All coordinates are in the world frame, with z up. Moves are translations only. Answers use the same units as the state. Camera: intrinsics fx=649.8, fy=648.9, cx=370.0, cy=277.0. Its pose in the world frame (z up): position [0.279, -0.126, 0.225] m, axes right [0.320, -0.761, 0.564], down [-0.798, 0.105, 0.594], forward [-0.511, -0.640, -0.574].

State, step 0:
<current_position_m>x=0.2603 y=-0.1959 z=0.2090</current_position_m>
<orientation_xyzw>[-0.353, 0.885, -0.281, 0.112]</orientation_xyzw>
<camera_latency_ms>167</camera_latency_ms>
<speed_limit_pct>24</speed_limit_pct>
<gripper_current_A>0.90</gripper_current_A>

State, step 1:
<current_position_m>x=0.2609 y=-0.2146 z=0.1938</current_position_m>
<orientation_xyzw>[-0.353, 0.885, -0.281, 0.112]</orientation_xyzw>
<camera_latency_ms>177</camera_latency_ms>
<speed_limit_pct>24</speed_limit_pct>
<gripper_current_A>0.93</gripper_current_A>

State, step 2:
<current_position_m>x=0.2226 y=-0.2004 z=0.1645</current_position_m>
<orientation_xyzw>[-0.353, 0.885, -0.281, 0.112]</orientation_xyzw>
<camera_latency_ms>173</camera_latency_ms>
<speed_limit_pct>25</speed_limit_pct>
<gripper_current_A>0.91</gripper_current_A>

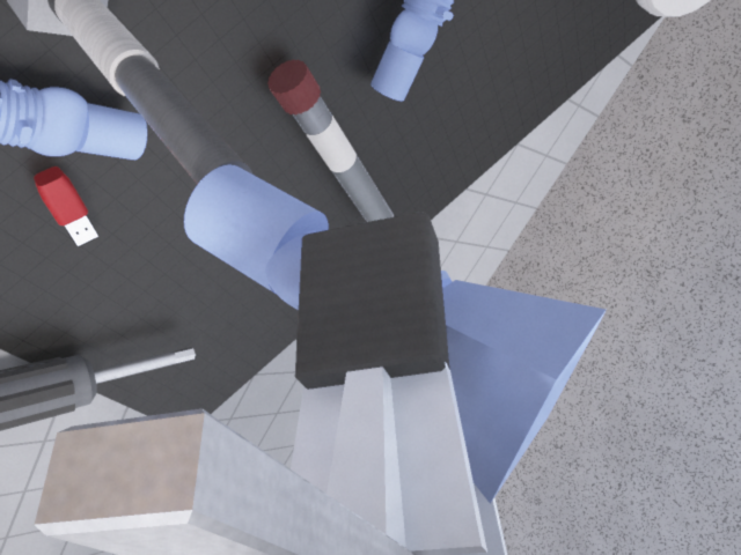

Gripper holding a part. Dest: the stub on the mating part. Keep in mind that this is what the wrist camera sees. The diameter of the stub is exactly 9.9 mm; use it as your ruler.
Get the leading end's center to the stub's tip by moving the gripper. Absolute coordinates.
x=0.2254 y=-0.2039 z=0.1616
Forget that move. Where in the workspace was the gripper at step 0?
x=0.2603 y=-0.1959 z=0.2090
